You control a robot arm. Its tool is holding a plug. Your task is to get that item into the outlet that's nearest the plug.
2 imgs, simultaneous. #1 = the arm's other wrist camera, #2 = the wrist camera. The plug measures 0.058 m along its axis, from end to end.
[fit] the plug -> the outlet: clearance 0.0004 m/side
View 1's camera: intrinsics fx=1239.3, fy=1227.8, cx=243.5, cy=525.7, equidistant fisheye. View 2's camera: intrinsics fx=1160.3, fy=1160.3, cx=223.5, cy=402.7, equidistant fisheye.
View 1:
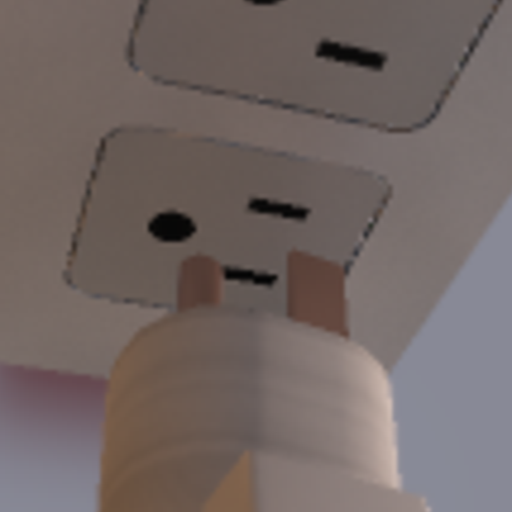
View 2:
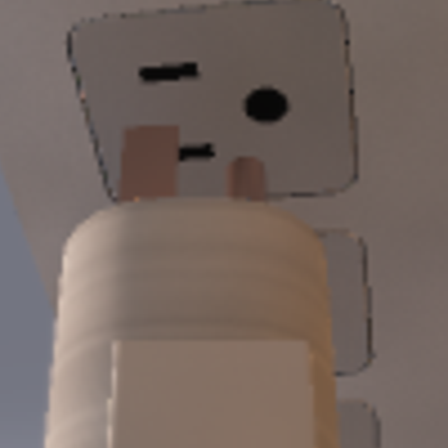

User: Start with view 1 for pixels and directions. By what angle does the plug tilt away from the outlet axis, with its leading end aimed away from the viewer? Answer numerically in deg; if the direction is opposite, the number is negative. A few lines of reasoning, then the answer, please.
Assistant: Leading end at (248, 281)
20 mm back along its center line: (249, 419)
If it were straight, that would be at (248, 430)
The difference has a component of 9.7 px toward the viewer
At about 5.19 px/mm, that's 9.7 / 5.19 = 1.9 mm
Its tail end leans asin(1.9 / 20) = 5° that way, so its leading end points away from the viewer
So: 5

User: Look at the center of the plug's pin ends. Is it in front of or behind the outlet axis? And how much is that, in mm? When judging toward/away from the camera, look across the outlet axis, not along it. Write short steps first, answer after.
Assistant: View 1: leading end at (248, 281), outlet at (220, 236)
View 2: leading end at (196, 167), outlet at (218, 110)
Let g be the gap along the axis, d the offset away from view 1's camera, and s the offset to the right in view 1
s ≈ 3.2 mm
In view 1 it looks 5.2 mm out along the axis: 0.75 g + 0.66 d - 0.01 s = 5.2
In view 2 it looks 7.0 mm out along the axis: 0.61 g - 0.71 d + 0.36 s = 7.0
Solving: g = 8.1 mm, d = -1.3 mm
So: In front, 1.3 mm

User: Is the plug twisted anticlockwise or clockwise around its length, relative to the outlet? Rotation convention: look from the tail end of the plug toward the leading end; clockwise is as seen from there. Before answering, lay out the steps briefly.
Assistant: Across its leading end, its midline runs from (180, 260) to (312, 302)
Matched to the outlet, that would run from (177, 268) to (317, 295)
So it's rolled about 9° clockwise
So: Clockwise

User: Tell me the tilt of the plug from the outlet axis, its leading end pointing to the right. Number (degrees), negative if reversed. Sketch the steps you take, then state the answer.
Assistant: Leading end at (248, 281)
20 mm back along its center line: (249, 419)
If it were straight, that would be at (248, 430)
The difference has a component of 0.0 px to the right
At about 9.73 px/mm, that's 0.0 / 9.73 = 0.0 mm
Its tail end leans asin(0.0 / 20) = 0° that way
So: 0
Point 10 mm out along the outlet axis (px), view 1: (219, 302)
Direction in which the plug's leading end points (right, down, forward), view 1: [0.00, -0.84, 0.55]
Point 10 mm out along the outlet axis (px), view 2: (215, 161)
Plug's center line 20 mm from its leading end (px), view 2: (194, 297)
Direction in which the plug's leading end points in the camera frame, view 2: [0.00, -0.84, 0.55]
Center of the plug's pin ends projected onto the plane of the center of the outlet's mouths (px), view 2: (199, 125)
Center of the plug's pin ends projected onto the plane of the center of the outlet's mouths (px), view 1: (247, 228)

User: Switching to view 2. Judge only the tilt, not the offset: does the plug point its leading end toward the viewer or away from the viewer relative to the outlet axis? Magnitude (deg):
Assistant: Toward, 5°

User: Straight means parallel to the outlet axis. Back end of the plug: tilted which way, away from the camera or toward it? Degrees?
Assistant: Away from the camera, 5°

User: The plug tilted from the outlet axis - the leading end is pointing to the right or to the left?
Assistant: Left

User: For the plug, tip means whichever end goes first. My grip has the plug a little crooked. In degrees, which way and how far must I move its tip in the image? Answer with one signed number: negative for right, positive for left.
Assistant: -2°
